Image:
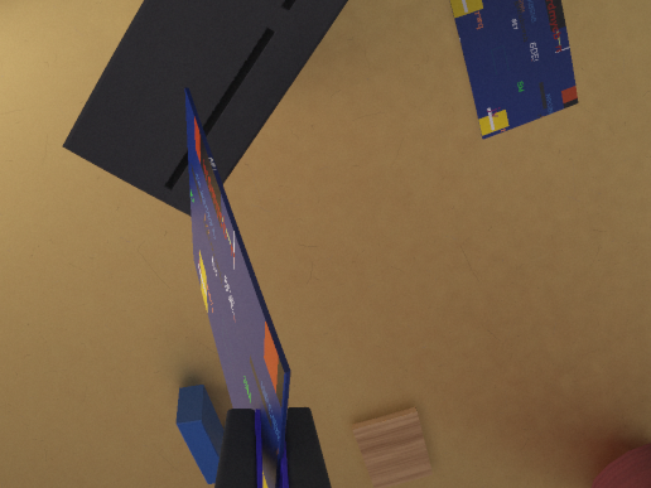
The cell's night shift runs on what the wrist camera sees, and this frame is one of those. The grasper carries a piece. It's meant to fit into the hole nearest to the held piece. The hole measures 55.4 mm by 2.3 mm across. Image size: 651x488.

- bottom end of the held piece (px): [190, 181]
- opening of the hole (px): [217, 113]
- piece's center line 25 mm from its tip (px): [208, 241]
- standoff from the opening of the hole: 17.2 mm
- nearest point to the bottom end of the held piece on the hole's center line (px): [215, 139]
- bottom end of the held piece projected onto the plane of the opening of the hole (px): [195, 152]
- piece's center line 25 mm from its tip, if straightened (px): [183, 233]

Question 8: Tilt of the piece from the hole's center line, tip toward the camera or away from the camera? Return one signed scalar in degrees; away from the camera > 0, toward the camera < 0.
-5

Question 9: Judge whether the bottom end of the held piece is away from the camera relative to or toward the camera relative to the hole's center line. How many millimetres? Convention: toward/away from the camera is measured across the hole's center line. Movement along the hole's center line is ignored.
12.6 mm away

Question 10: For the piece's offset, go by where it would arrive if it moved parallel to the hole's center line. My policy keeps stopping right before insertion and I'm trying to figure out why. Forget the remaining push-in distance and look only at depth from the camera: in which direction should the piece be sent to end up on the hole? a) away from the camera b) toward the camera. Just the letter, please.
b

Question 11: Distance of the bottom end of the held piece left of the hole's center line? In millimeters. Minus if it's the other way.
4.9

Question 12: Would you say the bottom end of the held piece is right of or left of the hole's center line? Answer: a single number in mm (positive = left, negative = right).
4.9

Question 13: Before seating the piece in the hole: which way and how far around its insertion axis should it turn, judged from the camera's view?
clockwise 32°

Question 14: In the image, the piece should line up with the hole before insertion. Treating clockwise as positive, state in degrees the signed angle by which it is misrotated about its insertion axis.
-32°

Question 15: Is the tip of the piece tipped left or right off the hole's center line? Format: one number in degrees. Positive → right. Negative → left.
-13

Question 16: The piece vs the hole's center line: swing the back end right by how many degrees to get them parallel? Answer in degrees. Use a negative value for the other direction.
-13
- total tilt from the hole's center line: 14 deg
